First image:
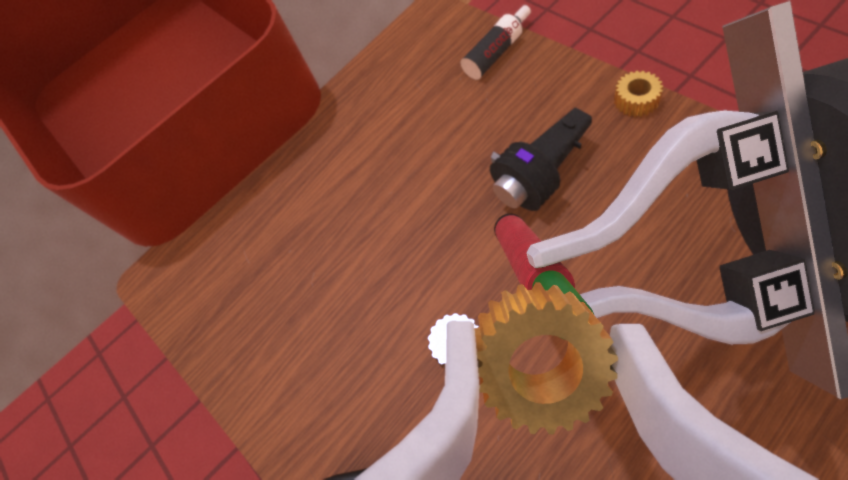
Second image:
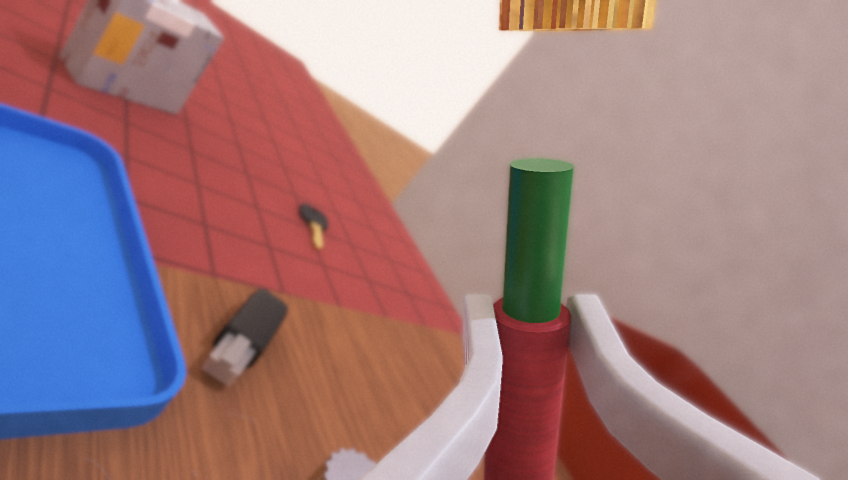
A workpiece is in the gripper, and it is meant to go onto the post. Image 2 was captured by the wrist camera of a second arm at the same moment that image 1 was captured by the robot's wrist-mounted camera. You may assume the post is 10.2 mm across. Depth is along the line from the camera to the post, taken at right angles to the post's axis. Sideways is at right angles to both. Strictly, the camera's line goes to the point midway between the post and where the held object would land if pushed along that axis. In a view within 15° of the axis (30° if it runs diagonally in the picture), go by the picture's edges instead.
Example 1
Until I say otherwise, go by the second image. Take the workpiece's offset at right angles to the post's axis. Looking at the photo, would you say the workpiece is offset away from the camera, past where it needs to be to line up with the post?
Yes
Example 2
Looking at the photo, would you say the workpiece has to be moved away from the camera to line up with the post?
No
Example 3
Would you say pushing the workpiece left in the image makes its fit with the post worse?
No
